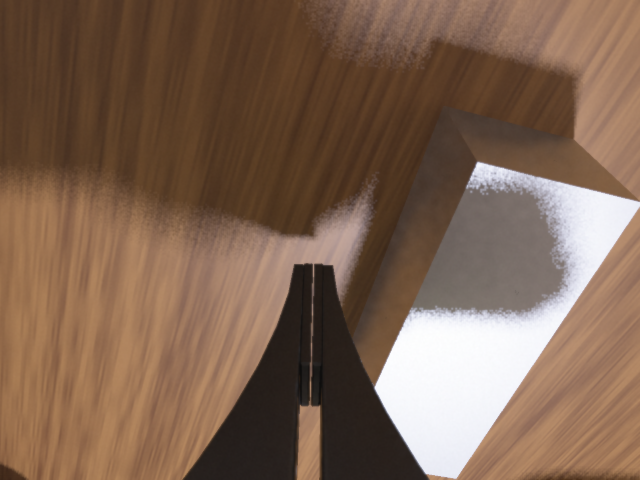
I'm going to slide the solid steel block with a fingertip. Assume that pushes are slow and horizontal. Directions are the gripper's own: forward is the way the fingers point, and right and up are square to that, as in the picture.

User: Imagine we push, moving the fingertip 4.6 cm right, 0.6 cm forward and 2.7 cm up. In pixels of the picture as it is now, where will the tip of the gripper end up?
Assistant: (526, 190)

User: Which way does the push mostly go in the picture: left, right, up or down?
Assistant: right

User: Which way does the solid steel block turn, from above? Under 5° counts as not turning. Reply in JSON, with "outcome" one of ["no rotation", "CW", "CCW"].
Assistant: {"outcome": "CW"}

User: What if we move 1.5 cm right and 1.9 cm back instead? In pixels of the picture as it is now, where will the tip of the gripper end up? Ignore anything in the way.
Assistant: (381, 353)
